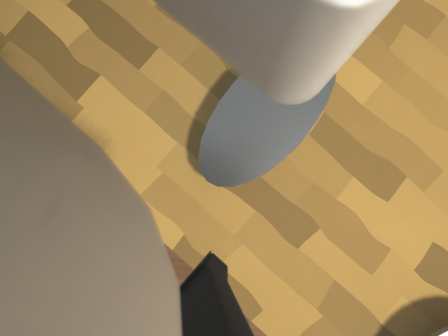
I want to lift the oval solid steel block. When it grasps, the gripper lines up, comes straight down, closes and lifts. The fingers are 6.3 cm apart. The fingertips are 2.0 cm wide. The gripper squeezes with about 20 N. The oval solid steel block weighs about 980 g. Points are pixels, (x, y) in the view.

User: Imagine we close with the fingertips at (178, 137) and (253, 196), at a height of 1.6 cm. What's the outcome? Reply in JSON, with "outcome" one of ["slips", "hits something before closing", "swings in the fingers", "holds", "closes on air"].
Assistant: {"outcome": "slips"}
